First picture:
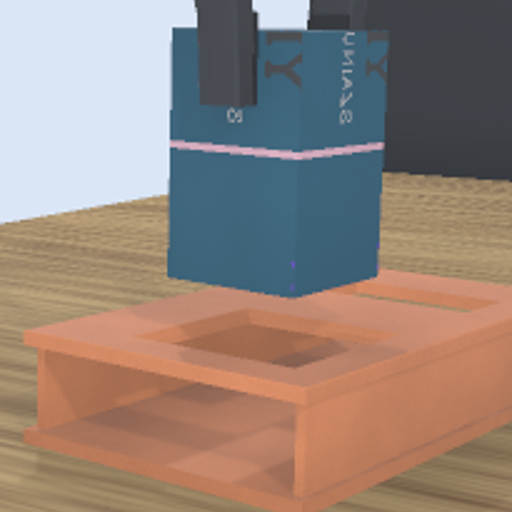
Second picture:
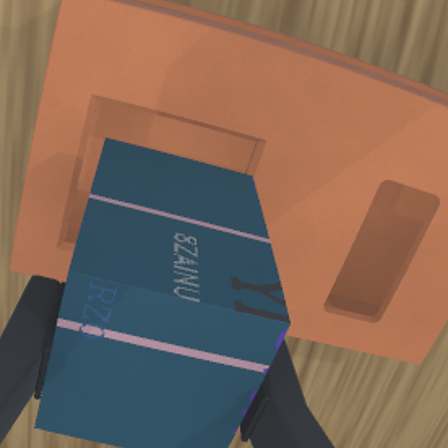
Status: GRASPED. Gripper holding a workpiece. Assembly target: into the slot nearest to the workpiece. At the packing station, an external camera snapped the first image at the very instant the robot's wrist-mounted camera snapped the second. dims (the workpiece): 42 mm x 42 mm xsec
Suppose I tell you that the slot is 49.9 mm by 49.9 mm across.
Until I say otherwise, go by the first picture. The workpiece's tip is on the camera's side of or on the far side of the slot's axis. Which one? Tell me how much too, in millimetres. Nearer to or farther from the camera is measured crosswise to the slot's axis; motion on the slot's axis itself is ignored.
far side, 1 mm
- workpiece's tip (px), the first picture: x=273, y=277
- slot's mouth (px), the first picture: x=268, y=335
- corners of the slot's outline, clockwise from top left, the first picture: x=143, y=336, x=249, y=309, x=392, y=334, x=292, y=365
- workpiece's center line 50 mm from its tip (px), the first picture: x=279, y=97
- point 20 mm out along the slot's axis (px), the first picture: x=270, y=265
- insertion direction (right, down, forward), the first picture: [-0.01, 0.98, 0.18]
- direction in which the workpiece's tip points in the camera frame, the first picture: [-0.02, 0.98, 0.19]
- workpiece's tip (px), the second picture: x=160, y=221
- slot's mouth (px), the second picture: x=156, y=196
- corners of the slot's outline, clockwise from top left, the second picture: x=96, y=101, x=258, y=144, x=209, y=279, x=63, y=244
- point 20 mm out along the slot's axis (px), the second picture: x=155, y=226
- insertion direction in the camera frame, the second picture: [0.04, -0.52, 0.85]
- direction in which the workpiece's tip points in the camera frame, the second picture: [0.05, -0.53, 0.85]
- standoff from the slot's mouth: 16 mm
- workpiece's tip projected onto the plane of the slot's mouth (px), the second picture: x=160, y=197
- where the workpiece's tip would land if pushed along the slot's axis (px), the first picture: x=271, y=334
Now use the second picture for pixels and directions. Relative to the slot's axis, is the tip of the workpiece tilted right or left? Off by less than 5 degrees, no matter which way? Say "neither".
neither
